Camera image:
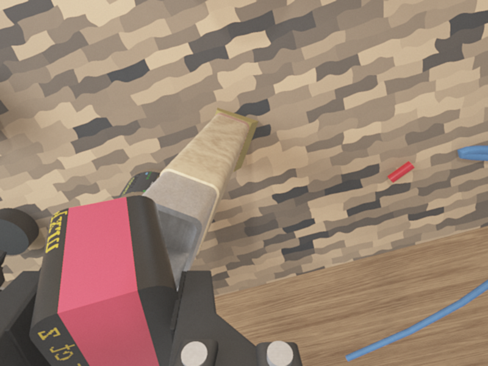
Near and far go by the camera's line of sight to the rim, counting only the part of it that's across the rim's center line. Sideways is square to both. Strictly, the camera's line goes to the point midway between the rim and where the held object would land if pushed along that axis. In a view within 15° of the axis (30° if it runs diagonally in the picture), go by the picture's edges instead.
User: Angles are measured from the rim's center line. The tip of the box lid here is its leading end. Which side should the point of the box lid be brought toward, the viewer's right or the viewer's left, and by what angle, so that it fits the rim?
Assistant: The viewer's right, 31°
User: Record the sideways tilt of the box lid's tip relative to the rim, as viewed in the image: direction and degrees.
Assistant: Left, 31°
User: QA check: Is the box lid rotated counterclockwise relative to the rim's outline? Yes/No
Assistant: Yes
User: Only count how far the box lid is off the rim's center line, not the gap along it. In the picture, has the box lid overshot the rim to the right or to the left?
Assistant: It has overshot to the left.
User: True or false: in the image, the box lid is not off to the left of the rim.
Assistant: False
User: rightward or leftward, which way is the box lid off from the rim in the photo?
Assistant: leftward
